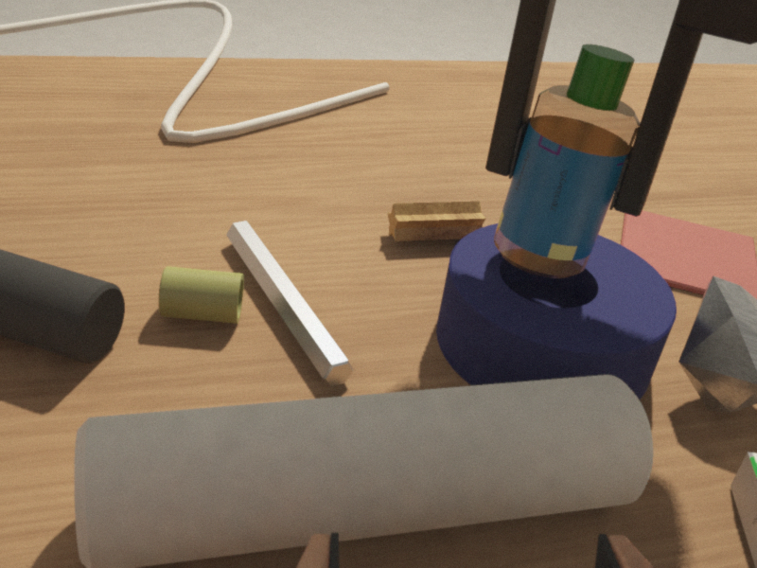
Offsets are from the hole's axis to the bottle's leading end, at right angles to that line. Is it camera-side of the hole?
No.
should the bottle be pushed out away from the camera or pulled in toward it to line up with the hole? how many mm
pulled in toward the camera, 3.6 mm
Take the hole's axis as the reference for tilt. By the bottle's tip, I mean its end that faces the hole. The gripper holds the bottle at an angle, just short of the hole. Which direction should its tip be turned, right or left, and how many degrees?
Right, 4 degrees
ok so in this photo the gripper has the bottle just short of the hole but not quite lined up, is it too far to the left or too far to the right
too far to the left
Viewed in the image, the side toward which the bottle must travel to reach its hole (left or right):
Right
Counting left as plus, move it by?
-4.4 mm
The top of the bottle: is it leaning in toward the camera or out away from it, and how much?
Out away from the camera, 6 degrees
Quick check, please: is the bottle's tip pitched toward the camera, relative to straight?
Yes
